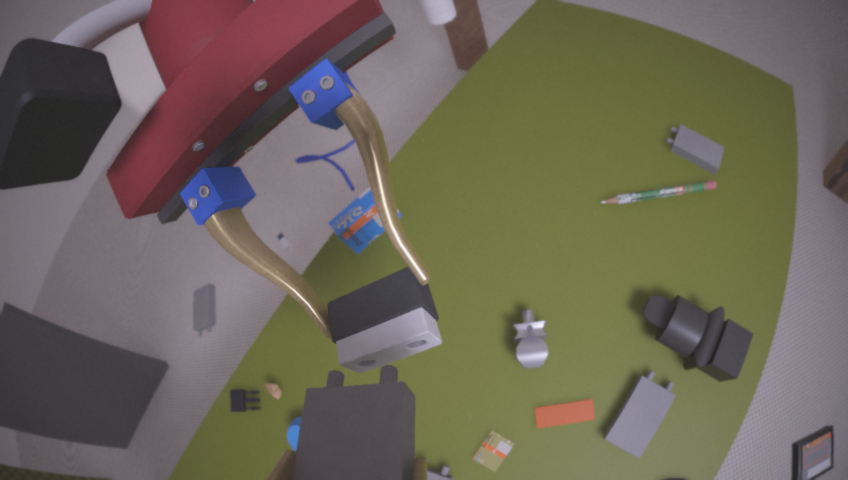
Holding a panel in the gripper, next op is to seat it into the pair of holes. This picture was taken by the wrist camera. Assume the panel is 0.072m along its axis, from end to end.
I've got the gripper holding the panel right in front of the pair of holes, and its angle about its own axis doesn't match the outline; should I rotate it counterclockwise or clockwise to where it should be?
Rotate it 8° counterclockwise.
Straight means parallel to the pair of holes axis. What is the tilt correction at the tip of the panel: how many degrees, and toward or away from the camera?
9° toward the camera
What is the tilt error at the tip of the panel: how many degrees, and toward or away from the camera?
9° away from the camera
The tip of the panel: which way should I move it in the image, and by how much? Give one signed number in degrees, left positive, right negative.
14°
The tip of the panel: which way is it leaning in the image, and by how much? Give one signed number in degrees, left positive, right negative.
-14°
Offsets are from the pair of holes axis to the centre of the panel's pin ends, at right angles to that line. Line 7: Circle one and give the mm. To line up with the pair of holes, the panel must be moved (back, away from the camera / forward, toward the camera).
Forward, toward the camera, 2.1 mm
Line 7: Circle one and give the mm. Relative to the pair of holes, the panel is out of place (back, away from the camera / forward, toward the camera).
Back, away from the camera, 2.1 mm
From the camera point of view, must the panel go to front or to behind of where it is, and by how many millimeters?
To front, 2.1 mm
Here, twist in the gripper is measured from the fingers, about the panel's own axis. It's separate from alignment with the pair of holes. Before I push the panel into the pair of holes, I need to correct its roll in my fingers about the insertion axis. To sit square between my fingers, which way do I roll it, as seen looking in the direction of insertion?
Clockwise
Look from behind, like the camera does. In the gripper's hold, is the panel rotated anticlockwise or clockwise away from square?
It's rotated anticlockwise by 14 degrees.
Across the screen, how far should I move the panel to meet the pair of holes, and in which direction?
12.0 mm to the right
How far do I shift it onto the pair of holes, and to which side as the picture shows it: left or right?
12.0 mm to the right
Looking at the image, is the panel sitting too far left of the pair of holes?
Yes
